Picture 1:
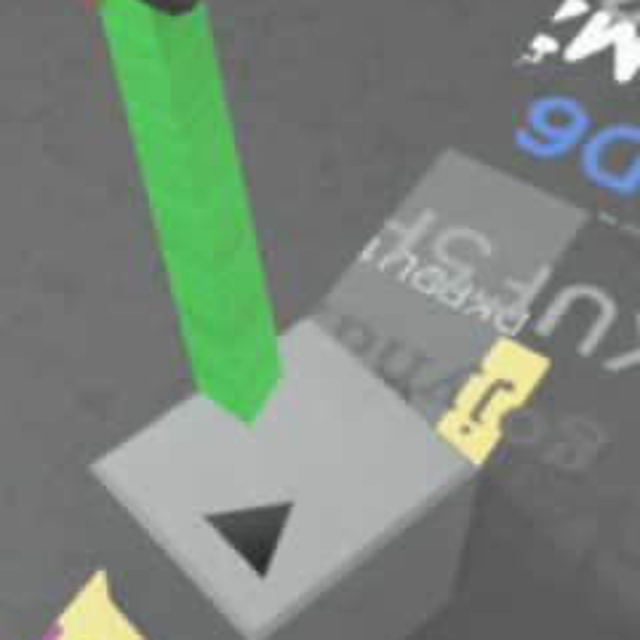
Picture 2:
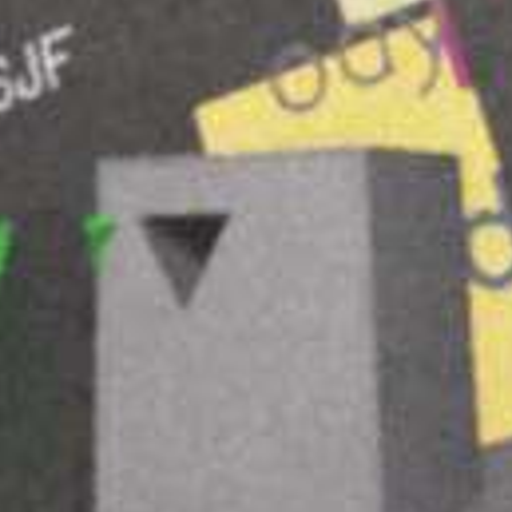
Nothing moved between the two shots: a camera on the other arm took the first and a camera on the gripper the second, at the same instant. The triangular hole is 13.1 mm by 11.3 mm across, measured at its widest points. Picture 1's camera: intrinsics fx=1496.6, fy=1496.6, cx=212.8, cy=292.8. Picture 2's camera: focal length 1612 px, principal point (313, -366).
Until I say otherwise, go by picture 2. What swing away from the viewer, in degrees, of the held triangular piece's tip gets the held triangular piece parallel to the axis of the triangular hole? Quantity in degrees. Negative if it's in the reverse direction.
-21

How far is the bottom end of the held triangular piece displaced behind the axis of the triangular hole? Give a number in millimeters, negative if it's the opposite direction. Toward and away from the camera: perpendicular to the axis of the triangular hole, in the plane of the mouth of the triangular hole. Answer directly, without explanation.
-1.7

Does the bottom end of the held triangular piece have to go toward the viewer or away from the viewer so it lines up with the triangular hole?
Away
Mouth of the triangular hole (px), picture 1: (253, 531)
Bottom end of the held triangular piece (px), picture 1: (244, 397)
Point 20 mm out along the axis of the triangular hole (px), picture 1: (254, 452)
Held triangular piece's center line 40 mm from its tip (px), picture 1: (174, 103)
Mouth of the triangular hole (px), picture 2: (183, 246)
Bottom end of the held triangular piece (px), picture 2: (69, 250)
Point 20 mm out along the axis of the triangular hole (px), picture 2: (104, 251)
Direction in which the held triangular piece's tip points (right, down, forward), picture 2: [0.01, 0.29, 0.96]
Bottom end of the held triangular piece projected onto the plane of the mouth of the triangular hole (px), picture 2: (195, 243)
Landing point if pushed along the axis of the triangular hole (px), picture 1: (243, 525)
